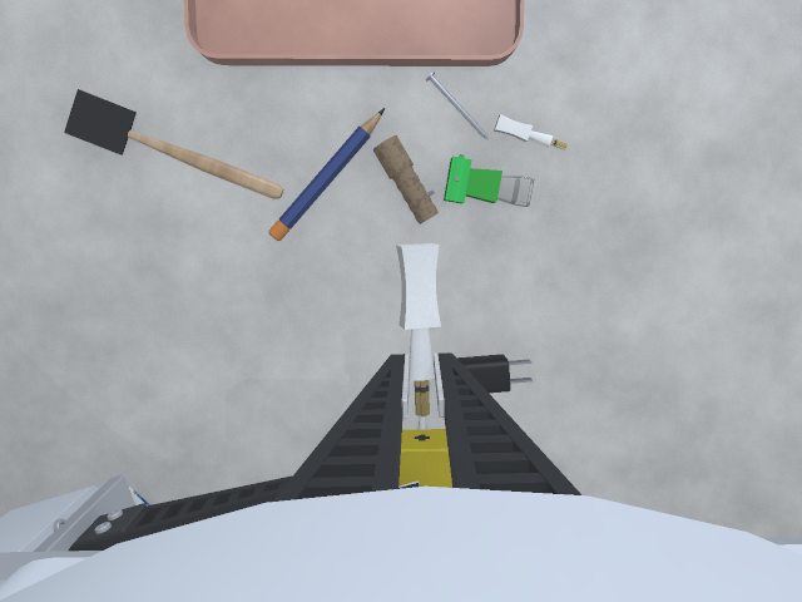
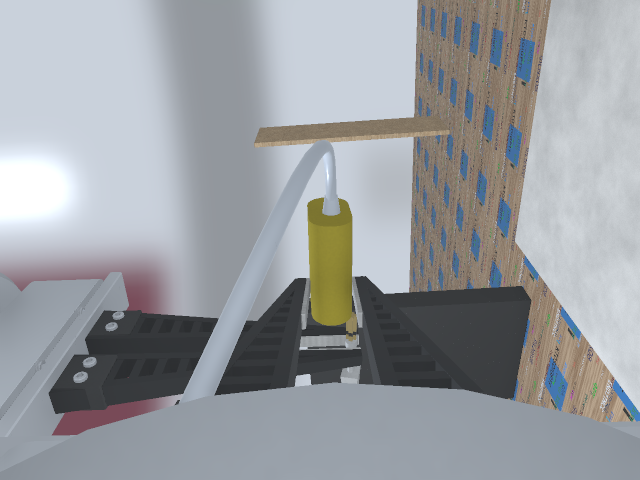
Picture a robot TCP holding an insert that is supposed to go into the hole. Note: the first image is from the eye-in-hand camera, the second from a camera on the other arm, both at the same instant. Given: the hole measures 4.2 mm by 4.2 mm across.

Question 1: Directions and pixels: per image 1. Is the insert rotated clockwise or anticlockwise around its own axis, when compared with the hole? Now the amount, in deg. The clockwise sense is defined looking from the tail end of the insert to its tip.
Anticlockwise, 16 degrees

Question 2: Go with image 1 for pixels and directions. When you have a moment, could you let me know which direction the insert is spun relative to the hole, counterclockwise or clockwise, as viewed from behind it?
Counterclockwise

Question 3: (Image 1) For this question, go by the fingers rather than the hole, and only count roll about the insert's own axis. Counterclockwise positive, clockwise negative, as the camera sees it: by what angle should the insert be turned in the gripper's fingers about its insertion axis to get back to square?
-15°

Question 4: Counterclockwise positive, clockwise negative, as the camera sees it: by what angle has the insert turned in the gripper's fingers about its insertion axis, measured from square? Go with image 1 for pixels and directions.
15°

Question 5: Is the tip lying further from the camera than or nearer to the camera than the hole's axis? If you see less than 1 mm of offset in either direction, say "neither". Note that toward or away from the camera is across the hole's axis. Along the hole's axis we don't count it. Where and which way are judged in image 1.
Further

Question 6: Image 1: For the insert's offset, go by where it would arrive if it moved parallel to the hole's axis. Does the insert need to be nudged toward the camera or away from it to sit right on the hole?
Toward it
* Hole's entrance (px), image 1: (421, 437)
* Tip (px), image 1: (422, 414)
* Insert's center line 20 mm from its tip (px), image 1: (420, 347)
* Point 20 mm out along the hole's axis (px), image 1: (419, 368)
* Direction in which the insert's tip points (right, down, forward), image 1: [0.04, 0.98, 0.17]
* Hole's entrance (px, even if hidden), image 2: (332, 306)
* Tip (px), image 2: (351, 314)
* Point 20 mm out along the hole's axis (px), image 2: (332, 349)
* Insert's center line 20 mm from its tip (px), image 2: (351, 356)
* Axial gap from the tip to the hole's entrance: 0.41 cm
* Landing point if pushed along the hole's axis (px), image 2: (351, 305)
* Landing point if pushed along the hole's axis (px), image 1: (423, 427)
